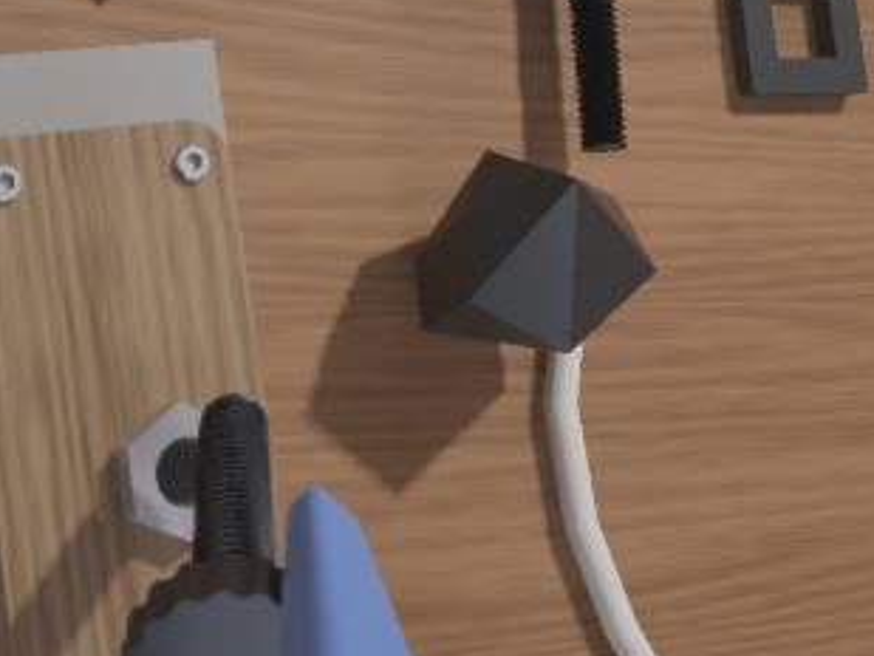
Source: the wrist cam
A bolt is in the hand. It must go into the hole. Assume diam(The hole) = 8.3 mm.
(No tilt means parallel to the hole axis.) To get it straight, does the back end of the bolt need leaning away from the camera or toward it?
Away from the camera
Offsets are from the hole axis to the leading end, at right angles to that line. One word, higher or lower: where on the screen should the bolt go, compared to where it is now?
lower
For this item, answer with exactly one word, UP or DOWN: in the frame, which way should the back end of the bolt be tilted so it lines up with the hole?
UP
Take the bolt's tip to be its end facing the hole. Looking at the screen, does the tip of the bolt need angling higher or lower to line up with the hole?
Lower
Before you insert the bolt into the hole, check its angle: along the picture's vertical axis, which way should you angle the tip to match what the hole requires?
Down
